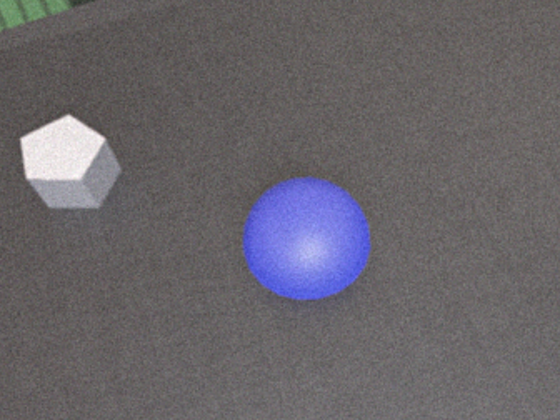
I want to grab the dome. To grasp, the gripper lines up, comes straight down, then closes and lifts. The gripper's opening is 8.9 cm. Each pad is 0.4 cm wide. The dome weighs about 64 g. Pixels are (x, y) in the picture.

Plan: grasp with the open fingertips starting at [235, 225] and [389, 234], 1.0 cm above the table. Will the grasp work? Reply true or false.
true
